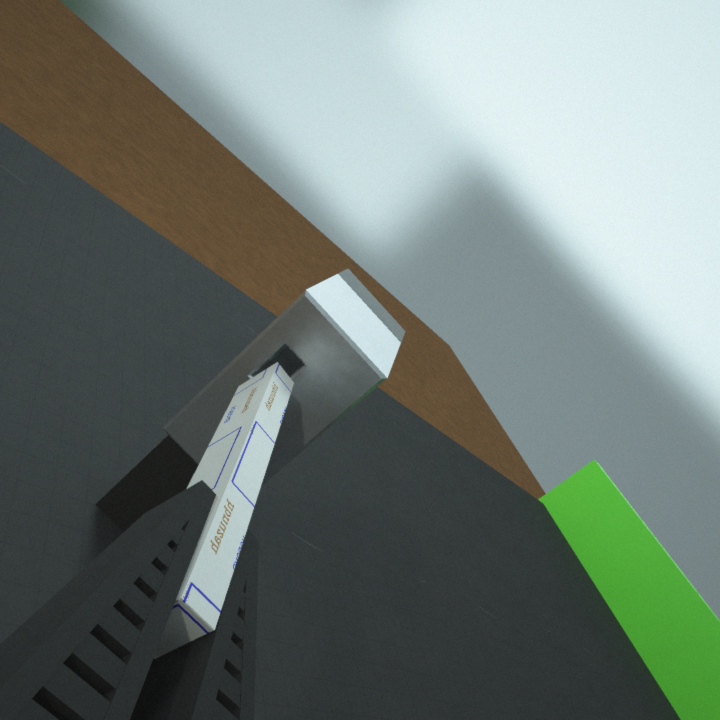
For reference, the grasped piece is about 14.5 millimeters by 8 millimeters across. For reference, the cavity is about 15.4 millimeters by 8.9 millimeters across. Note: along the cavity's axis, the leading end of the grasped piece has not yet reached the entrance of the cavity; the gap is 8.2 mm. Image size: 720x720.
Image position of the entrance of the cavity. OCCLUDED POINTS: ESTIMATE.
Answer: (277, 370)
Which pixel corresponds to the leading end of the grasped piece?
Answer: (266, 384)
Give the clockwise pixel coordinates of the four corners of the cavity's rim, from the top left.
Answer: (250, 375), (284, 343), (304, 365), (270, 396)
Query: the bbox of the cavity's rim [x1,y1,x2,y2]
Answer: [250, 343, 304, 396]
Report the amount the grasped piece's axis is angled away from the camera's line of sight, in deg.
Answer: 29
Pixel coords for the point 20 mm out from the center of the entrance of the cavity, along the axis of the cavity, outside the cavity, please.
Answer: (256, 388)
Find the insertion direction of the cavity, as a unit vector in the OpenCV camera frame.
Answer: [0.15, -0.23, 0.96]
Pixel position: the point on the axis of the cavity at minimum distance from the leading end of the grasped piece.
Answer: (269, 377)
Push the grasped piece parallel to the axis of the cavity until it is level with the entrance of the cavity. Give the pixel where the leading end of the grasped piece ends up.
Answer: (274, 377)
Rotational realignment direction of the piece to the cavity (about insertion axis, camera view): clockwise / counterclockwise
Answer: counterclockwise
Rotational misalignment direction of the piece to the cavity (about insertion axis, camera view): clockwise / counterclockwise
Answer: clockwise
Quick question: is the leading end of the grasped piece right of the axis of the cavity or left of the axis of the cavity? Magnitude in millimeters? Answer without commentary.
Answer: 1.0 mm left
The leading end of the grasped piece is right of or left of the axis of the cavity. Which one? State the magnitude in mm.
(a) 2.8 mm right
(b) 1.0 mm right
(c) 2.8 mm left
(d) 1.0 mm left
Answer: d
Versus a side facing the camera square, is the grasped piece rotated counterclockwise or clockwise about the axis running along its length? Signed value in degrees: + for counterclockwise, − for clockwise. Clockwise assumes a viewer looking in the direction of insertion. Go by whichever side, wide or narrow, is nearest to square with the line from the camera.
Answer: -32
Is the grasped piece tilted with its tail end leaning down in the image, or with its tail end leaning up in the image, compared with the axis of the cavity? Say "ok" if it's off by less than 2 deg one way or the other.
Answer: Down
